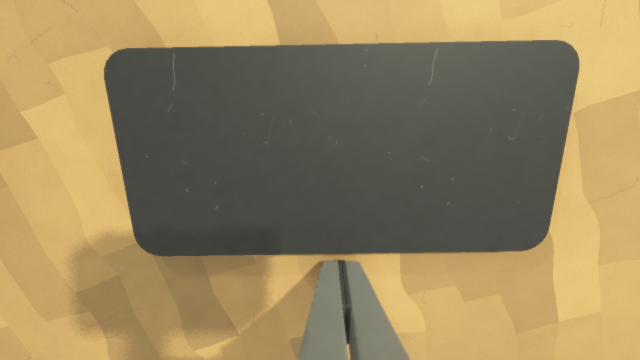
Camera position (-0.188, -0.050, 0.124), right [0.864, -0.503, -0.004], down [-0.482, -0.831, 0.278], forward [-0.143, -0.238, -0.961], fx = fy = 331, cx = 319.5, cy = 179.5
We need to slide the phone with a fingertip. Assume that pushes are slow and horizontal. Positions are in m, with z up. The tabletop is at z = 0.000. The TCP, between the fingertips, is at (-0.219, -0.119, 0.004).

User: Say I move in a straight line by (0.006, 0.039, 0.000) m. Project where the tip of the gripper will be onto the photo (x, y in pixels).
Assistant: (304, 190)

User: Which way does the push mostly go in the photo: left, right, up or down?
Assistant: up

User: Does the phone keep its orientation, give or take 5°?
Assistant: No.

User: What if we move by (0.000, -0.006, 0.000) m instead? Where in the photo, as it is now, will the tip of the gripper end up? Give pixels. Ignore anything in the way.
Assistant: (348, 287)
